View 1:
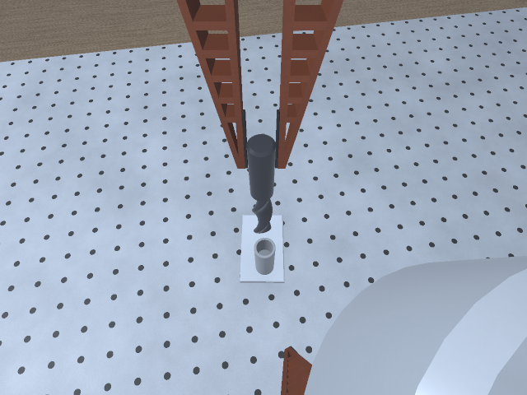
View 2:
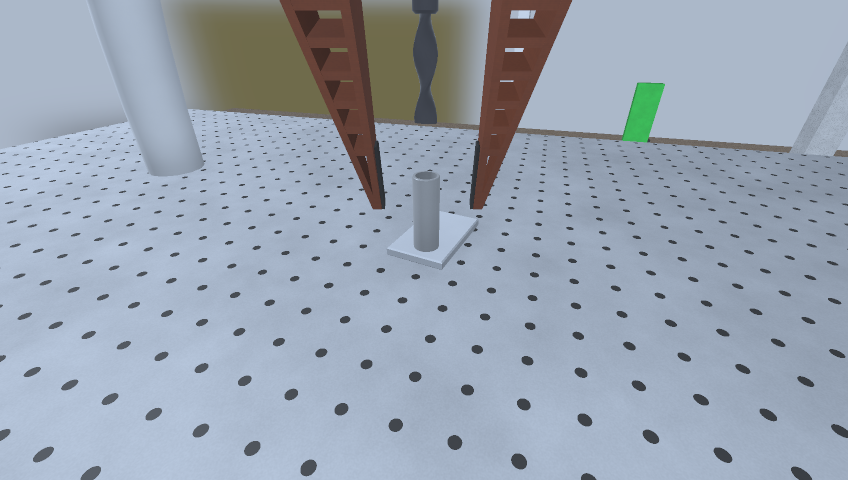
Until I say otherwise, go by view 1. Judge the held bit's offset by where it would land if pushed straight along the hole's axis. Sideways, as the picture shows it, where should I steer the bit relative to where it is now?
Further right

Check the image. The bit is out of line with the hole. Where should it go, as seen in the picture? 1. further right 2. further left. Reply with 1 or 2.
1

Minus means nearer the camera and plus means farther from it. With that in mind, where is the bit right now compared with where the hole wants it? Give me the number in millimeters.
+2.7 mm
